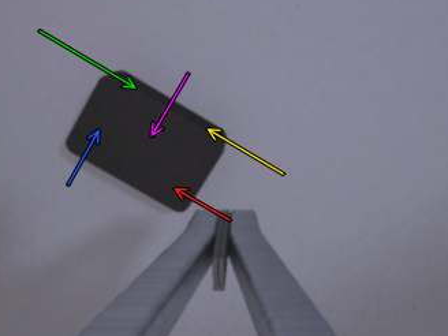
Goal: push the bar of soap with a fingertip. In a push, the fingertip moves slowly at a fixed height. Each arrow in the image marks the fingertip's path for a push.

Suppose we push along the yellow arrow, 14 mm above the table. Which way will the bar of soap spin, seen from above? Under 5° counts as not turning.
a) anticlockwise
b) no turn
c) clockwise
a
